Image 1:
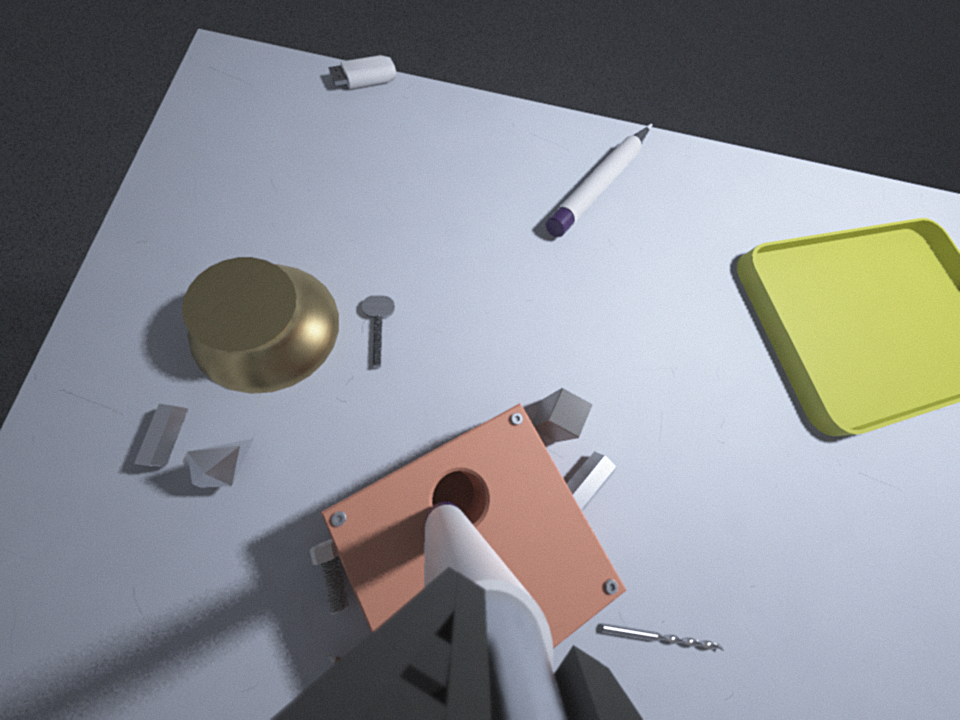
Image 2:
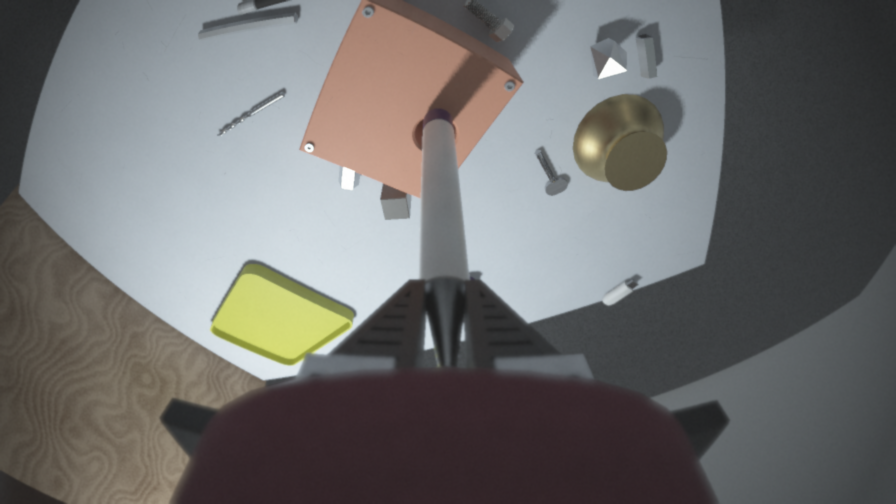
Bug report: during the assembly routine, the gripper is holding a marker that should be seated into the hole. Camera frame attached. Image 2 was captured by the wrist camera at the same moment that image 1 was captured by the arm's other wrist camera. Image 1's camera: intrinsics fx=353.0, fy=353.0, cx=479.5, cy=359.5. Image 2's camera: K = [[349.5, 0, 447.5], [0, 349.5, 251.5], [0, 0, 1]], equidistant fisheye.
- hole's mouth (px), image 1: (459, 499)
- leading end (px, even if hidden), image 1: (444, 521)
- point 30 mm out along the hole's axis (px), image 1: (468, 507)
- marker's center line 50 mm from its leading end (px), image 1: (453, 549)
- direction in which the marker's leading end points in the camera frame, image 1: [-0.14, 0.29, 0.95]
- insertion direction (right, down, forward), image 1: [-0.15, 0.29, 0.95]
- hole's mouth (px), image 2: (435, 135)
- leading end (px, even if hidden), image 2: (437, 120)
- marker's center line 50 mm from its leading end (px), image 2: (440, 177)
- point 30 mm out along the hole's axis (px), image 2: (436, 166)
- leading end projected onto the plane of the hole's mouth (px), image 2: (437, 118)
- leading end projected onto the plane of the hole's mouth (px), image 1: (443, 520)
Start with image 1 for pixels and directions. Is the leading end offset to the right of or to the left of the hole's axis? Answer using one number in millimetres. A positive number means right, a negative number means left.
-6.2
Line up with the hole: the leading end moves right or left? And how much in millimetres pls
right, 6.2 mm
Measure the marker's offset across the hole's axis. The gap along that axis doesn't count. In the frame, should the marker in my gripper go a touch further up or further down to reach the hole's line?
up
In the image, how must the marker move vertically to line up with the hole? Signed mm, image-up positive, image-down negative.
+7.9 mm
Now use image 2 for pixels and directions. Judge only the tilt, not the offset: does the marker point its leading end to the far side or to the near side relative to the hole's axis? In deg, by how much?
0 degrees
